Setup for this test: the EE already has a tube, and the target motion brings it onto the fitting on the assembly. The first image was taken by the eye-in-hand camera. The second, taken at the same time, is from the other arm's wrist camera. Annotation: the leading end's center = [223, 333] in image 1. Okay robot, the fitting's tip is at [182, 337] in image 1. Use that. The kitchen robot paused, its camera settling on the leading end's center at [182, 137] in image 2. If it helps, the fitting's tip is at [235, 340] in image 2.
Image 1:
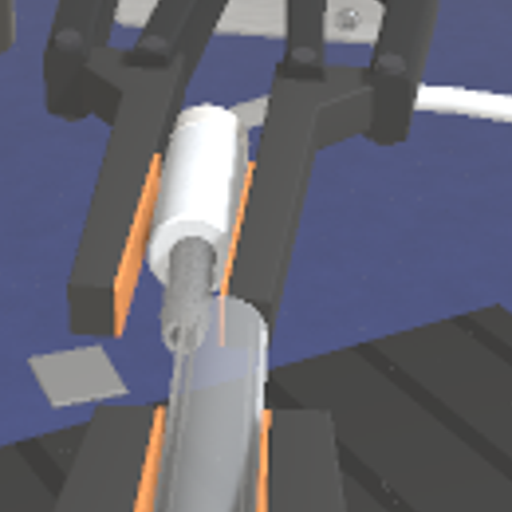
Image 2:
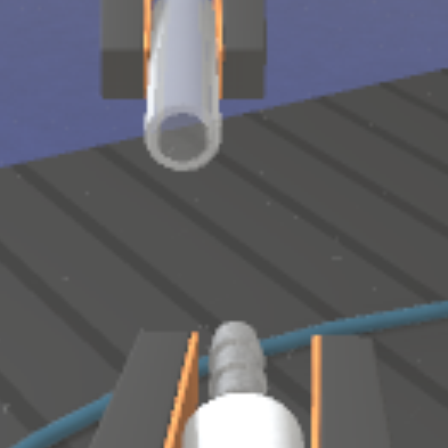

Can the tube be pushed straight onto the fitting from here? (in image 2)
No. Swing the tube's back end 3 degrees away from the camera, pivoting on its leading end. Shift the tube 6.2 mm right and 17.6 mm away from the camera. Then slide it straight on.
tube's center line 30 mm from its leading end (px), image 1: [210, 465]
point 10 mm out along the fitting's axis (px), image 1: [178, 375]
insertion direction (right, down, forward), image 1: [0.00, -0.43, 0.90]
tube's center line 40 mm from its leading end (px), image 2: [183, 35]
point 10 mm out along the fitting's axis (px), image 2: [232, 304]
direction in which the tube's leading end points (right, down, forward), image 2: [0.09, 0.44, -0.89]
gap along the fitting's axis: 27.6 mm
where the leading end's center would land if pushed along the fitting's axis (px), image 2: [182, 220]
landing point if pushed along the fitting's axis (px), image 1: [232, 230]
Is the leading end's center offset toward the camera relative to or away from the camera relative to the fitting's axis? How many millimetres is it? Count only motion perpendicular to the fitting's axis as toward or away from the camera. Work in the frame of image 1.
toward, 17.9 mm
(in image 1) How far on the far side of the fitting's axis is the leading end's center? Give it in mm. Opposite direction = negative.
-17.9
